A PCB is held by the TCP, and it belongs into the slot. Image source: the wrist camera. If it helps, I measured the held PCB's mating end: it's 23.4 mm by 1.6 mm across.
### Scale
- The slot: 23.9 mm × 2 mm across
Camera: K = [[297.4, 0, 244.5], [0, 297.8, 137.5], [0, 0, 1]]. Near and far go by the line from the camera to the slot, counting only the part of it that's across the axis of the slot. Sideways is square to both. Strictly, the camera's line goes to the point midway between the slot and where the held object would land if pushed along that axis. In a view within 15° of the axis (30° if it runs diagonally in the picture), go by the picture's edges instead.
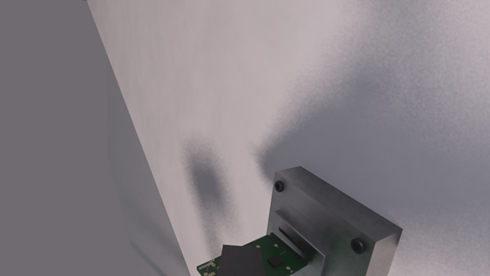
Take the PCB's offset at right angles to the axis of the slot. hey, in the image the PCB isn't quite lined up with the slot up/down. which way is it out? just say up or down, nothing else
down

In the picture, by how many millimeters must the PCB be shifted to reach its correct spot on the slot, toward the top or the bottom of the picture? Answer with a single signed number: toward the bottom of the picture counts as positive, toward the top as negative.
-1.0 mm

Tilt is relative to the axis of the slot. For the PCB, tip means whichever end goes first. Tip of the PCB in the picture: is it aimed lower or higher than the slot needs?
higher

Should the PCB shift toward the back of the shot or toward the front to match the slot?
Toward the front

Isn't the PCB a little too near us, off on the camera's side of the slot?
No

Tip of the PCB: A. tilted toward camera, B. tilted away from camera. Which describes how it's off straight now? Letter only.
B

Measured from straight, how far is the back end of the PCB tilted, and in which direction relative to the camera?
4°, toward the camera

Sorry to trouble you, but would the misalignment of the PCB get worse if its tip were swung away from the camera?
Yes
